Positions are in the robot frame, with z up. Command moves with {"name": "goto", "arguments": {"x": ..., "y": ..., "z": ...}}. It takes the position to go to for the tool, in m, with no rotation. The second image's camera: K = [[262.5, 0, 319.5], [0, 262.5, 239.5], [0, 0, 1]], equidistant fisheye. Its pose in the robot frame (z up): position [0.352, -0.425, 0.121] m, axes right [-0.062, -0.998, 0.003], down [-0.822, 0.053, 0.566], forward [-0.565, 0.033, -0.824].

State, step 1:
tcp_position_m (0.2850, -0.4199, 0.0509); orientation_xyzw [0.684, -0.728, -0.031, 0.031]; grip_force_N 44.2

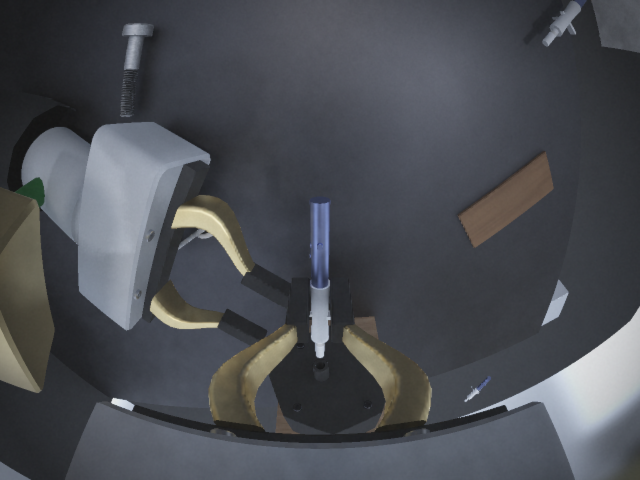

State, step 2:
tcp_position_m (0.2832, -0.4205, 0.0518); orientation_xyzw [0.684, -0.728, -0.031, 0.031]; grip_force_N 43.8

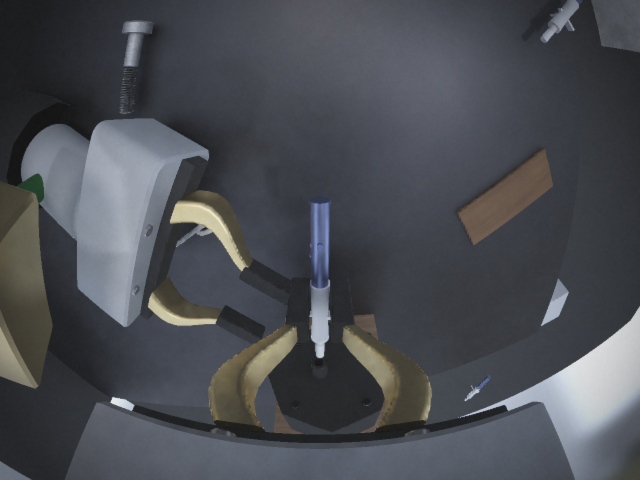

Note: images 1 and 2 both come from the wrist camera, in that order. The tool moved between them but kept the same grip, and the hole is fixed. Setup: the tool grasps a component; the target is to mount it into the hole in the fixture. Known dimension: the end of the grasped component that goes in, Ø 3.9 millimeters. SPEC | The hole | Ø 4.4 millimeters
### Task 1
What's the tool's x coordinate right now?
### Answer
0.2832 m

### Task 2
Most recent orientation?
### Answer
[0.684, -0.728, -0.031, 0.031]

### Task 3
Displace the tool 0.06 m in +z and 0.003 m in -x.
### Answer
{"name": "goto", "arguments": {"x": 0.2802, "y": -0.4205, "z": 0.1118}}
